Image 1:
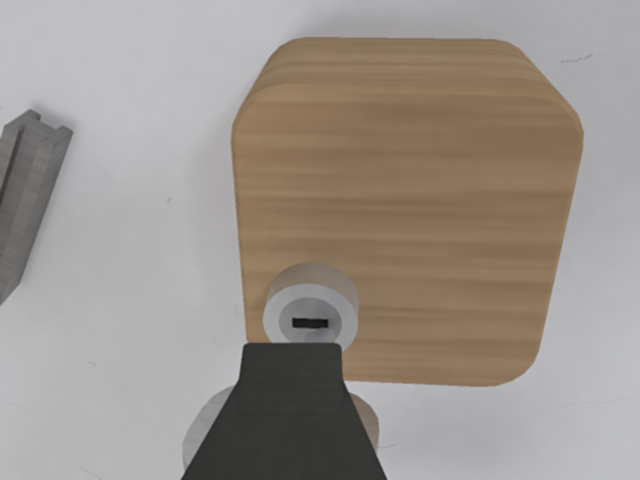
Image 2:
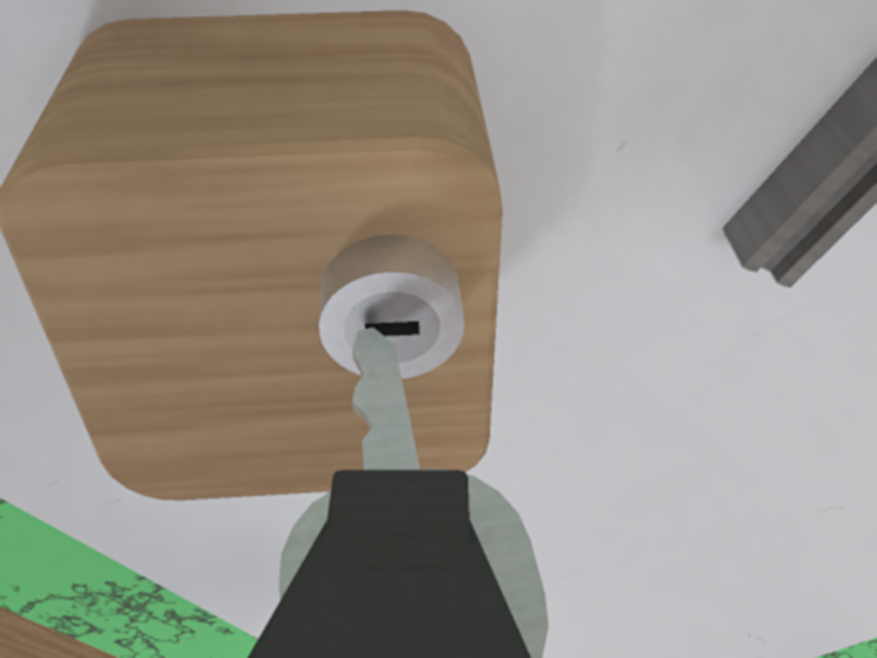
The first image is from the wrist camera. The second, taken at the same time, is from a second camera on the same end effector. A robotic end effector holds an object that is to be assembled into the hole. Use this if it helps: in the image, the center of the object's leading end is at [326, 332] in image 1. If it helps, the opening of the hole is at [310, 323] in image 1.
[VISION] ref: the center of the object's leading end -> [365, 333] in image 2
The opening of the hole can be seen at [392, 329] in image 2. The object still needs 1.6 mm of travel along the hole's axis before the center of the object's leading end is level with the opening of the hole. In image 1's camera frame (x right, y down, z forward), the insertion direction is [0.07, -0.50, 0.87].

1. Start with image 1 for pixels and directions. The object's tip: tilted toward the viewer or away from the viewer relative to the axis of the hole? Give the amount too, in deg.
11° away
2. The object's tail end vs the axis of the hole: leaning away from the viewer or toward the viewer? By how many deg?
11° toward
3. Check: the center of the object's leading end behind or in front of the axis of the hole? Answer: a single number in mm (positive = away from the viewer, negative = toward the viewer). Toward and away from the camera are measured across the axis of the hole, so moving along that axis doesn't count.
1
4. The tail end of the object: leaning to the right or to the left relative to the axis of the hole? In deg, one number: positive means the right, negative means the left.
-8
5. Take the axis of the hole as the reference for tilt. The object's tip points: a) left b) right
b
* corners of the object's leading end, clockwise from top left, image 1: [322, 327], [331, 328], [331, 337], [321, 336]
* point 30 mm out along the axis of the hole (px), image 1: [293, 442]
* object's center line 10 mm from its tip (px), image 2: [377, 399]
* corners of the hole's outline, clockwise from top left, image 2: [364, 323], [419, 320], [419, 334], [365, 337]
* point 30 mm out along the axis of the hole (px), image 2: [401, 524]
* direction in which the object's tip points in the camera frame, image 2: [-0.19, -0.79, 0.58]
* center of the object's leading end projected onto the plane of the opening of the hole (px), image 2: [365, 325]
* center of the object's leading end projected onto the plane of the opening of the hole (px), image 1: [327, 327]
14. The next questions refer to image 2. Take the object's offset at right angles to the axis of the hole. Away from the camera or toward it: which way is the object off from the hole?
toward
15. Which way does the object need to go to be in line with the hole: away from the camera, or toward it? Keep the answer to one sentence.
It needs to go away from the camera.
